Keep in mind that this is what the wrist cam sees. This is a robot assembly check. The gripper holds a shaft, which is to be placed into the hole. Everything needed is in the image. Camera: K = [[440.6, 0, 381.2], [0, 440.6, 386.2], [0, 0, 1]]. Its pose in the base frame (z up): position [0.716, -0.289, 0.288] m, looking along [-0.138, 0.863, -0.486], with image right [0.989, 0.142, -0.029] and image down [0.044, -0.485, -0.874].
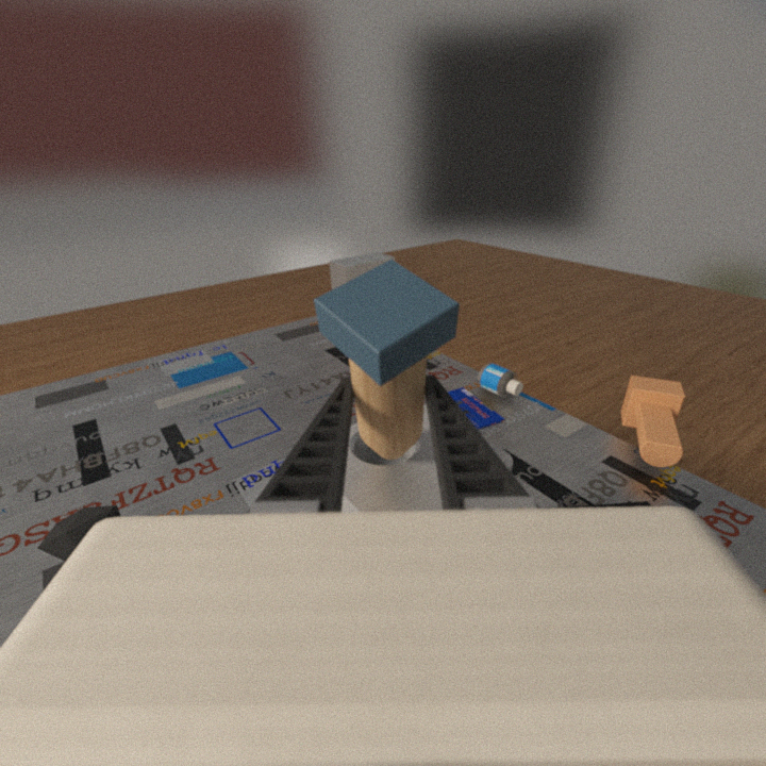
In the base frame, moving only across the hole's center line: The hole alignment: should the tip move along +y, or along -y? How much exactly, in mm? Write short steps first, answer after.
Move right ≈ -3.2 mm, along [0.99, 0.15, 0.00]
Move to the far side ≈ 7.4 mm, along [-0.15, 0.99, 0.00]
y: -3.2 × 0.15 + 7.4 × 0.99 = 6.8 mm
=> 6.8 mm +y
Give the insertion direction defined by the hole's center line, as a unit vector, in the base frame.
[0.00, 0.00, -1.00]
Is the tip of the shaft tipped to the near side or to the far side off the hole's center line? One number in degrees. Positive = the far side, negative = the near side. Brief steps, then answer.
If it were straight, the shaft would be seen about 53° from end-on
It's seen about 32° from end-on
Its back end leans 53 - 32 = 21° to the near side, so its tip points to the far side
=> 21
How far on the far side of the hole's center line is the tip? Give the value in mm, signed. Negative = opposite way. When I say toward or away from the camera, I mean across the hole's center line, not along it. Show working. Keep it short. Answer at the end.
Tip at [391, 446], hole at [384, 442]
Gap along the axis ≈ 3.6 mm
Pushed straight in, it lands at [391, 452]
Its miss has a component of 9.3 px to the near side
Scale that way ≈ 1.25 px/mm
Offset = 9.3 / 1.25 = 7.4 mm
=> -7.4
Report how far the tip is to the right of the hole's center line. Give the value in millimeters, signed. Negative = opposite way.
3.2
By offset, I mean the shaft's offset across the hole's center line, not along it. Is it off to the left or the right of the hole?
right
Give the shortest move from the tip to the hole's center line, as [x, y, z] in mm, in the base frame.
[-4.3, 6.9, 0.0]
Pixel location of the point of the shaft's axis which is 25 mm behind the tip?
[390, 414]
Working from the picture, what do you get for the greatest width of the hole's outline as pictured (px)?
62
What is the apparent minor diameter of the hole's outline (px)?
37
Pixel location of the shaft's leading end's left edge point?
[376, 446]
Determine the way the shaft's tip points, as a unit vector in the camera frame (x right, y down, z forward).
[0.04, 0.64, 0.77]
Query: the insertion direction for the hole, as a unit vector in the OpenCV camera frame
[0.03, 0.87, 0.49]
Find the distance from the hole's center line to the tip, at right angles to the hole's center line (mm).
8.1
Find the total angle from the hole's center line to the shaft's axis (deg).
21
